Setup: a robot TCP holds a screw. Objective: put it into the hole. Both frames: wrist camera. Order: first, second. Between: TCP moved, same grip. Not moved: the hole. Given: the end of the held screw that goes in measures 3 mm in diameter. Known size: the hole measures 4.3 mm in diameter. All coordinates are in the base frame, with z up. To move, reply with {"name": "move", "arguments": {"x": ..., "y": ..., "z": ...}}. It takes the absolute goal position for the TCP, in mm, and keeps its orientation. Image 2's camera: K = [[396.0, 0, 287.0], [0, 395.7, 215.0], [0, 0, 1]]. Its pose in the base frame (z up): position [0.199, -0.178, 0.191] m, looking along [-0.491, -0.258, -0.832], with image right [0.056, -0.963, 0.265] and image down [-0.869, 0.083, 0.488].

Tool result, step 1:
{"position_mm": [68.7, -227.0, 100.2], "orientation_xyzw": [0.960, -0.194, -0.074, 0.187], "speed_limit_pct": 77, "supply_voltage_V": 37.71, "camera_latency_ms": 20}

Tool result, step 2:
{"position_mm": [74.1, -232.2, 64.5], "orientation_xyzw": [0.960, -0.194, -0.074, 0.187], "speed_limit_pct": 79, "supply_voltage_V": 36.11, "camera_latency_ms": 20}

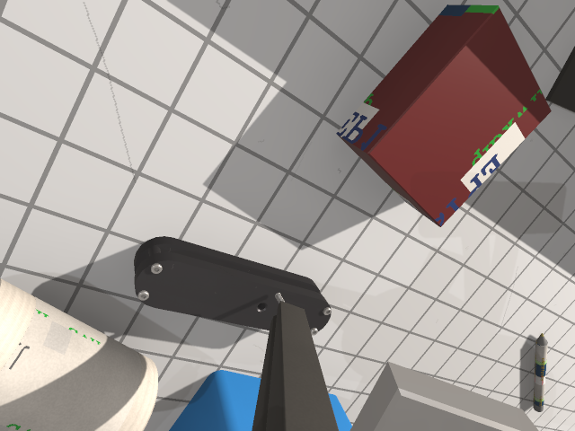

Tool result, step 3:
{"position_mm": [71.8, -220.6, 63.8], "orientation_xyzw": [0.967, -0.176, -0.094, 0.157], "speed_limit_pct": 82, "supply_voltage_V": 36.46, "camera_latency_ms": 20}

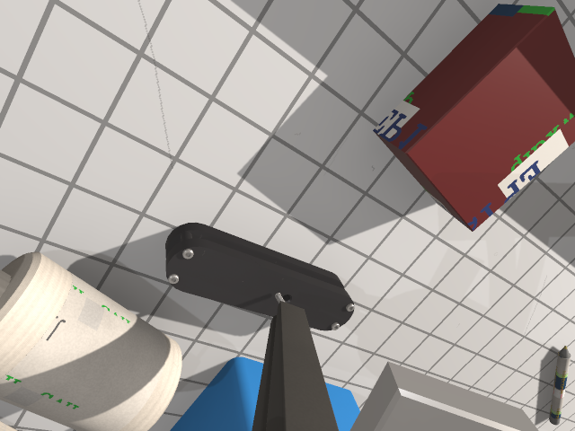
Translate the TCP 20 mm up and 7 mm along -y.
{"name": "move", "arguments": {"x": 71.8, "y": -227.6, "z": 83.8}}
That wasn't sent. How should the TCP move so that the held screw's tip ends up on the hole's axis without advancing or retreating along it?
{"name": "move", "arguments": {"x": 67.1, "y": -225.9, "z": 63.8}}
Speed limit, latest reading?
82%
